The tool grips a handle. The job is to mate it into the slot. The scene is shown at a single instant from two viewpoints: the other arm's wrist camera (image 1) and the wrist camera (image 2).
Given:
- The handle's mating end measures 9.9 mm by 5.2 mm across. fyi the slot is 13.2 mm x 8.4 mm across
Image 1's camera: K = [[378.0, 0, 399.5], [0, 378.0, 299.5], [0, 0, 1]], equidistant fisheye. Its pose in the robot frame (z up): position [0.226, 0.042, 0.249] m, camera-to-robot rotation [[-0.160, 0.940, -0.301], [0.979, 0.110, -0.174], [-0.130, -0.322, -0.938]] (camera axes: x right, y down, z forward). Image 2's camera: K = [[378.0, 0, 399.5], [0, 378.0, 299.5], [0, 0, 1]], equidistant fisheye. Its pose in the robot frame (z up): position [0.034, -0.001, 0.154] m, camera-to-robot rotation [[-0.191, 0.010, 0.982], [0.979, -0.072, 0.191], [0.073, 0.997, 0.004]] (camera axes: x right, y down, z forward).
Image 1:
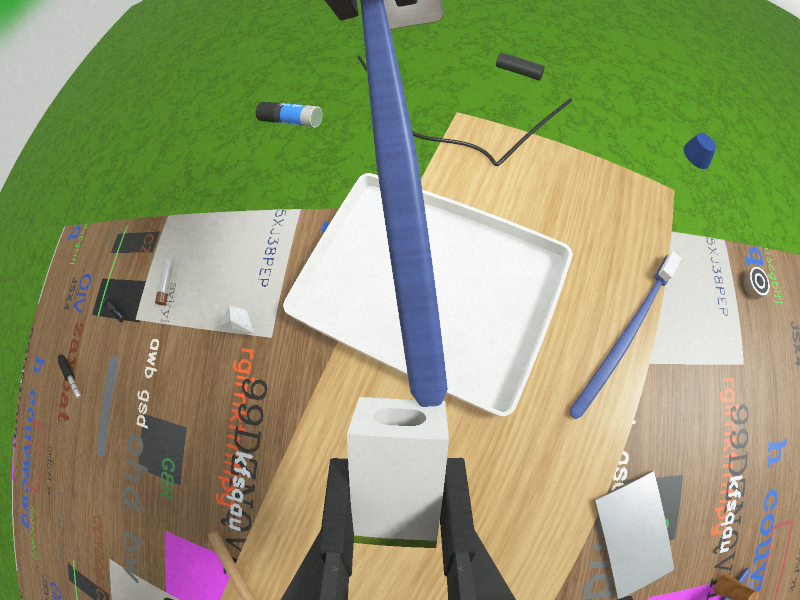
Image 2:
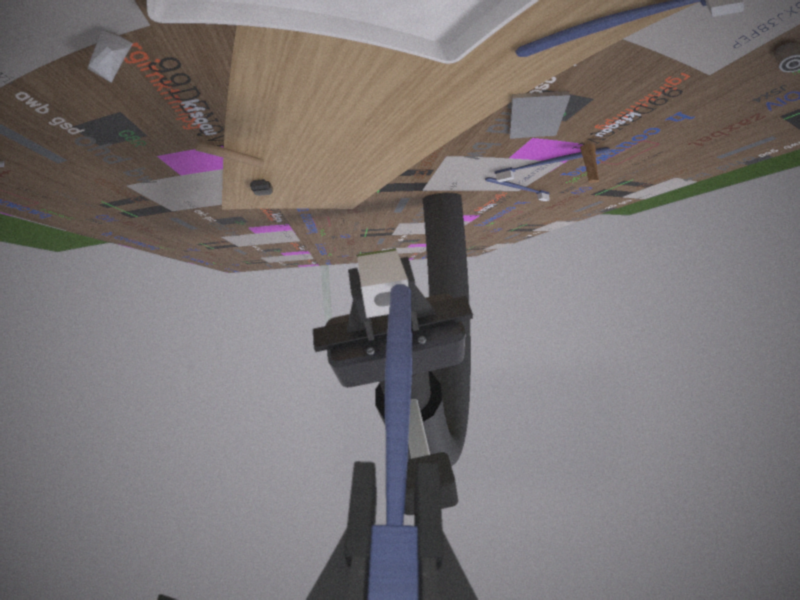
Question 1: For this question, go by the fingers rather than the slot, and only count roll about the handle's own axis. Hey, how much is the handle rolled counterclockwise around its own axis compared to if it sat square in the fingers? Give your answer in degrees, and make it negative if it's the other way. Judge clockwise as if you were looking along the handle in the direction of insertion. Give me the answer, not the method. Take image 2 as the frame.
0

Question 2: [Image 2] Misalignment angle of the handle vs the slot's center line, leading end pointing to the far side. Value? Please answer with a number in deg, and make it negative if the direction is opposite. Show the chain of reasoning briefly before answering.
Leading end at (400, 286)
50 mm back along its center line: (399, 348)
If it were straight, that would be at (420, 348)
The difference has a component of 4.6 px to the near side
At about 1.92 px/mm, that's 4.6 / 1.92 = 2.4 mm
Its tail end leans asin(2.4 / 50) = 3° that way, so its leading end points to the far side
=> 3

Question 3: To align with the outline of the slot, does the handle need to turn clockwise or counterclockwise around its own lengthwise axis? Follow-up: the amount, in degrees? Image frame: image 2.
counterclockwise, 7°

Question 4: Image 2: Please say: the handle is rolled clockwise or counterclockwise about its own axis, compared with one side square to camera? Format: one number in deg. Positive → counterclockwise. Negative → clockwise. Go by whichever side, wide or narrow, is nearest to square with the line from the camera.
0

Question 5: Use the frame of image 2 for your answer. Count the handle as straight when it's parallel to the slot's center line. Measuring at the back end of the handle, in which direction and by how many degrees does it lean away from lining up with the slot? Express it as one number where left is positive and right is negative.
+9°

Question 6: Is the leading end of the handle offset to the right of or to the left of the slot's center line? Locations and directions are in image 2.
right

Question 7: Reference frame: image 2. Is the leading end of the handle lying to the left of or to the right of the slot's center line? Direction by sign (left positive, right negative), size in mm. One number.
-8.5

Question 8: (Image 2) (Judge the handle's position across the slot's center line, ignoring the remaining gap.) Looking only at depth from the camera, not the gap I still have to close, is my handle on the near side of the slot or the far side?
It's on the near side.

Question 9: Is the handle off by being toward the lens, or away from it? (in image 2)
Toward the lens, 5.3 mm.

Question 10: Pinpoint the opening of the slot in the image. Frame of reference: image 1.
(400, 416)

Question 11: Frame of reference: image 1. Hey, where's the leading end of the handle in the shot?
(430, 403)

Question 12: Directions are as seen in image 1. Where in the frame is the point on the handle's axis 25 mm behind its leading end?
(418, 313)

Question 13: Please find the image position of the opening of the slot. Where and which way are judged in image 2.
(386, 299)

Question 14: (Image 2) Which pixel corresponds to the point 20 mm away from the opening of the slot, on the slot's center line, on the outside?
(392, 321)

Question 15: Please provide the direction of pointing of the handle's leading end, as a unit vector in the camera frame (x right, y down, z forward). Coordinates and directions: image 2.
[0.01, -0.52, 0.86]

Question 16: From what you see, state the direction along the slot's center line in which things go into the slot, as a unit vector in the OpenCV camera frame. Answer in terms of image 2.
[-0.16, -0.52, 0.84]

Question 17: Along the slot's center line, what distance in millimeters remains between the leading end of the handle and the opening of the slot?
0.7 mm

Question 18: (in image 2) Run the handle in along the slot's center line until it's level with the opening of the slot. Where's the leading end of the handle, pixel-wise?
(400, 286)

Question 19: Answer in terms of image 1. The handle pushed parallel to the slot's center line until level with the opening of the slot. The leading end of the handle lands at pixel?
(430, 405)
